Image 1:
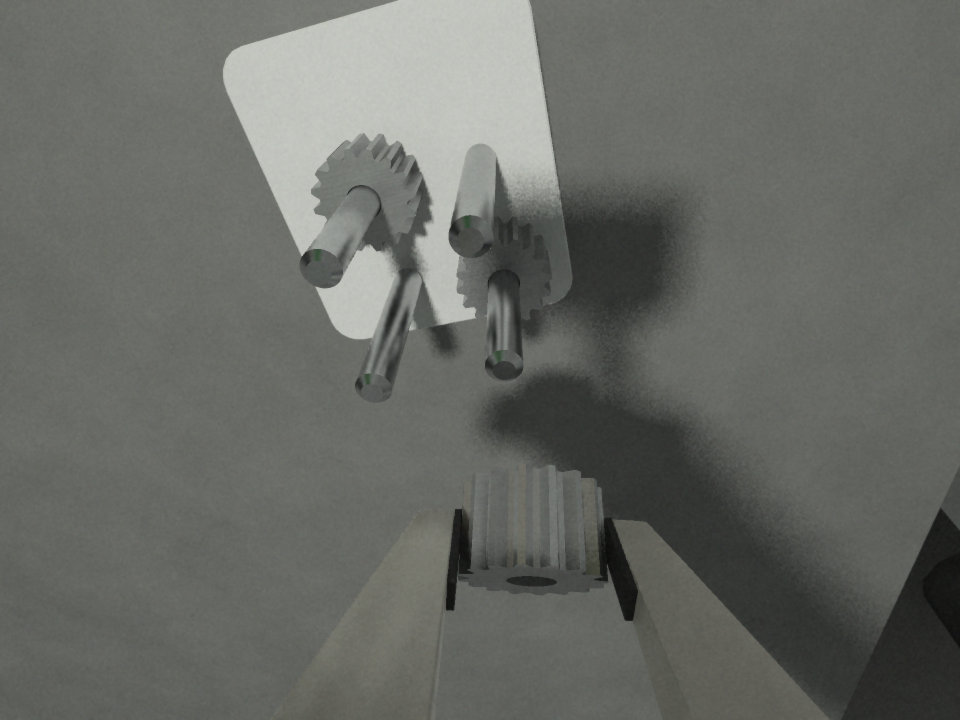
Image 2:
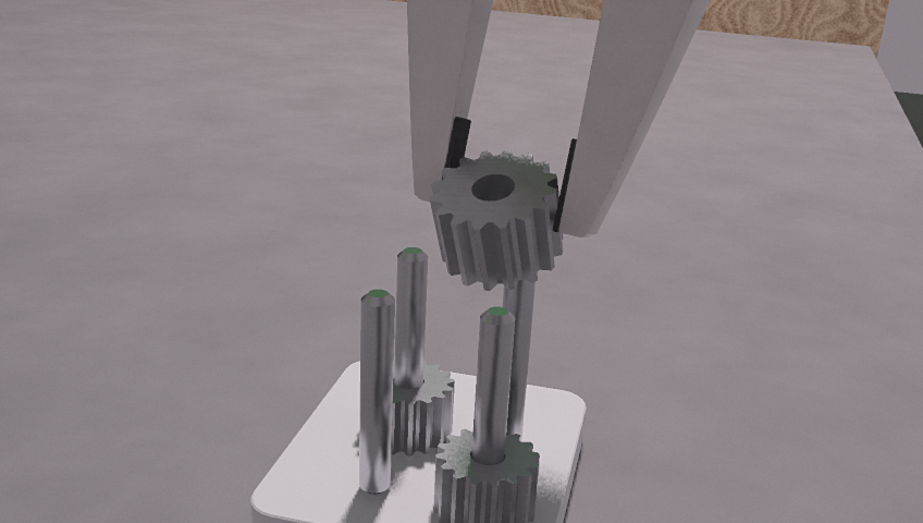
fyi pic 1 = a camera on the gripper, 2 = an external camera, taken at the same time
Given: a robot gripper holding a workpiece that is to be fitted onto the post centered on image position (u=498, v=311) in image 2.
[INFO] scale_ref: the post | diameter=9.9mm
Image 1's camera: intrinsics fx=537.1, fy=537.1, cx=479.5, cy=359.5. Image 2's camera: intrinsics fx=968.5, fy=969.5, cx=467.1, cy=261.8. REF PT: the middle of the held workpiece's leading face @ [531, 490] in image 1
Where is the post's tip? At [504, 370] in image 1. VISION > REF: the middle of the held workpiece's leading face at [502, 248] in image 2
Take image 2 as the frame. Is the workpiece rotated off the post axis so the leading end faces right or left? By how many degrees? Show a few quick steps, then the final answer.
Leading end at [502, 248]
10 mm back along its center line: [497, 218]
If it were straight, that would be at [505, 211]
The difference has a component of 6.6 px left
At about 4.01 px/mm, that's 6.6 / 4.01 = 1.6 mm
Its rear end leans asin(1.6 / 10) = 9° that way, so its leading end points right
=> 9° right

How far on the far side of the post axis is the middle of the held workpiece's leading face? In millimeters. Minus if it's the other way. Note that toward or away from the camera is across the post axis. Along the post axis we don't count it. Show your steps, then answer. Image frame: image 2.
Image 2: leading end at [502, 248], post at [498, 311]
Image 1: leading end at [531, 490], post at [504, 370]
Let g be the gap along the axis, d the offset away from image 2's camera, and s the offset to the right in image 2
s ≈ 0.0 mm
In image 2 it looks 16.0 mm out along the axis: 0.91 g + 0.43 d = 16.0
In image 1 it looks 27.3 mm out along the axis: 0.59 g - 0.75 d - 0.3 s = 27.3
Solving: g = 25.4 mm, d = -16.5 mm
=> -16.5

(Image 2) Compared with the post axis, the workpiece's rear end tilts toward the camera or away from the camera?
Toward

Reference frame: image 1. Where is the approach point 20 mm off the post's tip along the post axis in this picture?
[504, 423]

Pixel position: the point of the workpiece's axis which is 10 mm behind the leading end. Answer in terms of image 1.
[531, 534]

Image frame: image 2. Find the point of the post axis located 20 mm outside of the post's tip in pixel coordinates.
[502, 244]

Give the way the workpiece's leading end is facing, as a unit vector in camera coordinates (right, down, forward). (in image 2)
[0.14, 0.74, 0.66]

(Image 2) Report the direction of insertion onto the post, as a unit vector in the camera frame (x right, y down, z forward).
[-0.05, 0.92, 0.38]

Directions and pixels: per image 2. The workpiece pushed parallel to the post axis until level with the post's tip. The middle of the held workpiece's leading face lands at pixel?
[496, 337]

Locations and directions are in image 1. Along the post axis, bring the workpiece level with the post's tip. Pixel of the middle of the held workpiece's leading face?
[527, 416]
